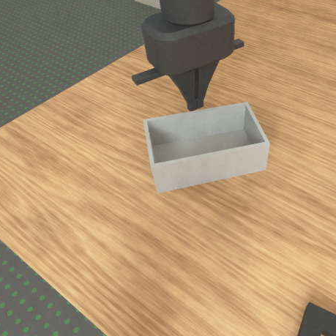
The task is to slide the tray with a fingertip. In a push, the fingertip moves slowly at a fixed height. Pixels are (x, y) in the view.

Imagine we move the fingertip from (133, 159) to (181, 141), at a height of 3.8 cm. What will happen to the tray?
It slides along with almost no turn.

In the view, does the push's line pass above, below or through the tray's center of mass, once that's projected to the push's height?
Through it

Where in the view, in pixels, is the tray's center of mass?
(205, 148)
